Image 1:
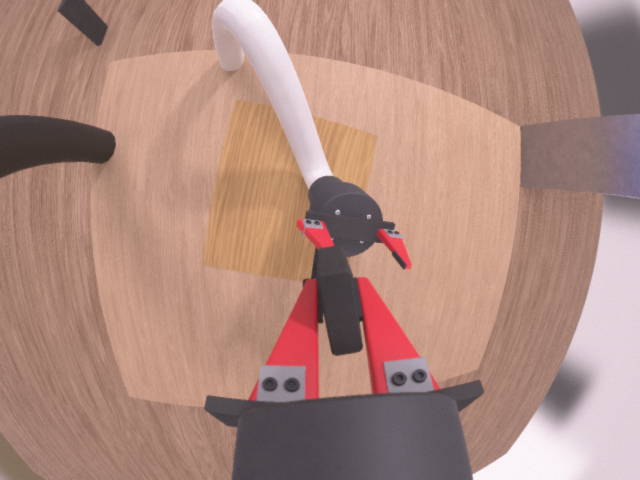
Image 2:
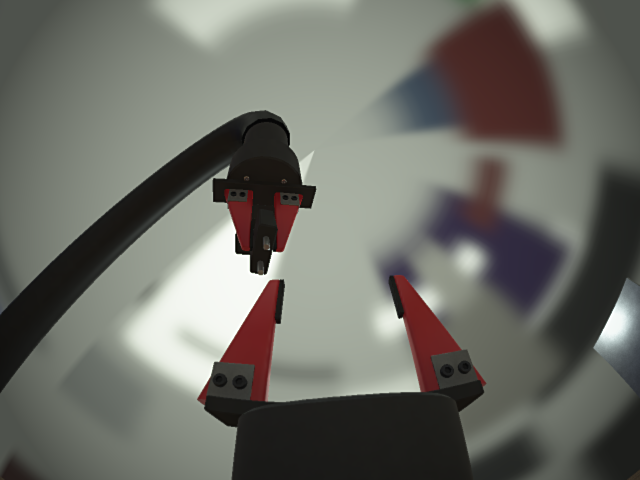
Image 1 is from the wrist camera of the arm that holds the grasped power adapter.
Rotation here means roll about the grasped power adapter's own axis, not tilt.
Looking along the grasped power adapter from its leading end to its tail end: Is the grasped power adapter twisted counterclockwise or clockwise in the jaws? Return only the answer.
clockwise
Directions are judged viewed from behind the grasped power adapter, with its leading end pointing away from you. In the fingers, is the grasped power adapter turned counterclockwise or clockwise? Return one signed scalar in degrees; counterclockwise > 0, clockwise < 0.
8
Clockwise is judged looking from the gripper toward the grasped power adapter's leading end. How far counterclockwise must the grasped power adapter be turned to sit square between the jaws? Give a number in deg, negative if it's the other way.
-8
